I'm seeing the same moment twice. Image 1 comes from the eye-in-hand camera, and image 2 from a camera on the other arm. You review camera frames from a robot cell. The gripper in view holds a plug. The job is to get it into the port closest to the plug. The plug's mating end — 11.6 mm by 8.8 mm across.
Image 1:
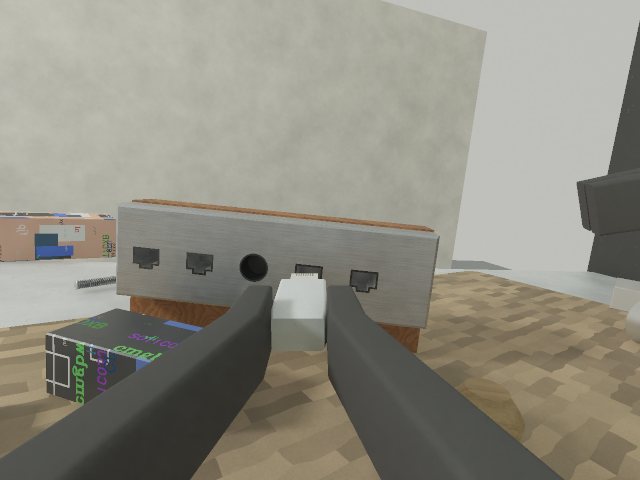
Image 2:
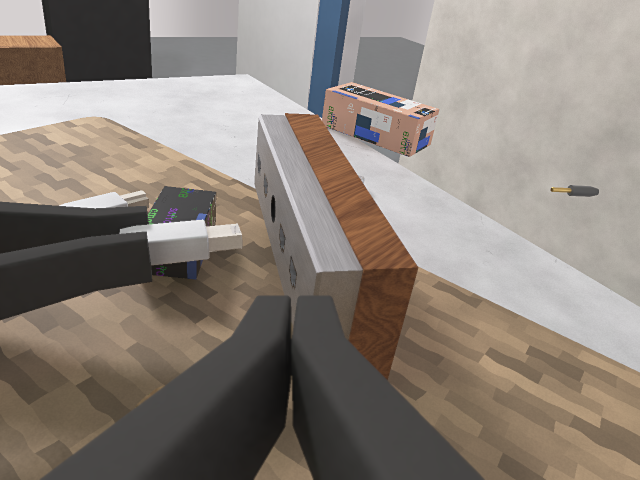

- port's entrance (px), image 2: [282, 237]
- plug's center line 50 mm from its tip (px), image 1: [298, 332]
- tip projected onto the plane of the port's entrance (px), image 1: [308, 270]
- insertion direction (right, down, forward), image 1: [0.05, -0.14, 0.99]
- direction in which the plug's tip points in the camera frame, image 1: [0.00, -0.21, 0.98]
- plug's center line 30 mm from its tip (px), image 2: [172, 242]
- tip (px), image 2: [240, 235]
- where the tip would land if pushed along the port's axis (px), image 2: [282, 234]

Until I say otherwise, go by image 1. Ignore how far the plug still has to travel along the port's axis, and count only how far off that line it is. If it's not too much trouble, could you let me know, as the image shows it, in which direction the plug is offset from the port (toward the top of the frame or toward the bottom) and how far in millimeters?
Toward the top of the frame, 1.6 mm

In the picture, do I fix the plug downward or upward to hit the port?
Fix it downward in the picture.
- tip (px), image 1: [304, 280]

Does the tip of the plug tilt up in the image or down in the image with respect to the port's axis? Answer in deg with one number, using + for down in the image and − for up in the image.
-4
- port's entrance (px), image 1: [308, 273]
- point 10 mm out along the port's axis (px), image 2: [260, 237]
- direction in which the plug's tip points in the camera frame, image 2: [0.95, -0.10, 0.28]

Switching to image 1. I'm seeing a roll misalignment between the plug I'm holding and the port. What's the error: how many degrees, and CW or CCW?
5° CCW

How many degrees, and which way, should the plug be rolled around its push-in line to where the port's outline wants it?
5° clockwise.

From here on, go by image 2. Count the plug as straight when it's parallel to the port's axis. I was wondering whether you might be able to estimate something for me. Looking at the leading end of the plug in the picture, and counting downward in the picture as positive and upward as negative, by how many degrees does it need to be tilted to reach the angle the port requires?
+5°

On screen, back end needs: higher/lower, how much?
Higher, 5°

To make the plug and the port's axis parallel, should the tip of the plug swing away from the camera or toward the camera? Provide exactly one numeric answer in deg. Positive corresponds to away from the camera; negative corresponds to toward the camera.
-1
